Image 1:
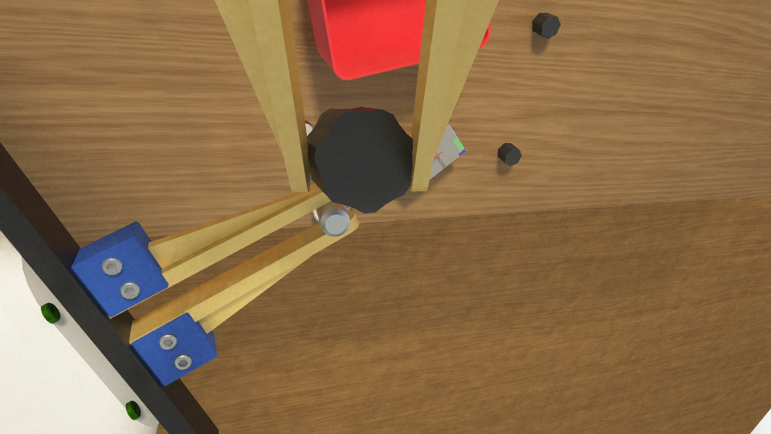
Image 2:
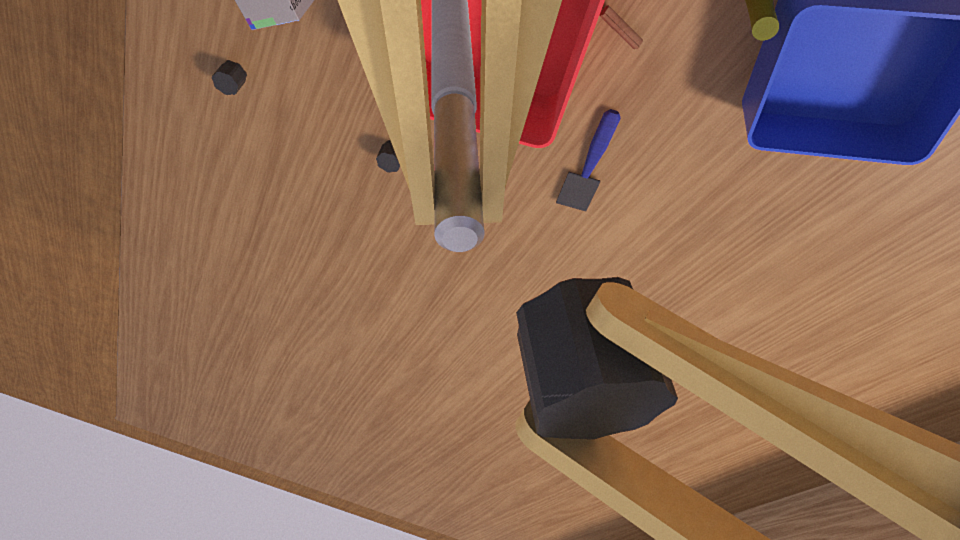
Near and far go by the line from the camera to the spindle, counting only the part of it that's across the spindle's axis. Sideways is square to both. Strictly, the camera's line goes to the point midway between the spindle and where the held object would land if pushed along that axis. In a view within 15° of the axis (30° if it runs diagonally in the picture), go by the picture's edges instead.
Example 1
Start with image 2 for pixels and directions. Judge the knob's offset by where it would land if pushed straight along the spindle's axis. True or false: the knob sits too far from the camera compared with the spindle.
True
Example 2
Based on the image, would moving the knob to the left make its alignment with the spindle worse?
No
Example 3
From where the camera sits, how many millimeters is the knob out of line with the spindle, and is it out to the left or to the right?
18.8 mm, to the right
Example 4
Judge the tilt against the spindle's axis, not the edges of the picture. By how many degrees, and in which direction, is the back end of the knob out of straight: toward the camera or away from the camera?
7°, away from the camera
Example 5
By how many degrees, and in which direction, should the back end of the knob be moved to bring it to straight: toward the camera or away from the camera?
7°, toward the camera
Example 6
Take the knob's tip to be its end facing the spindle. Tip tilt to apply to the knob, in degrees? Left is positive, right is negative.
-4°
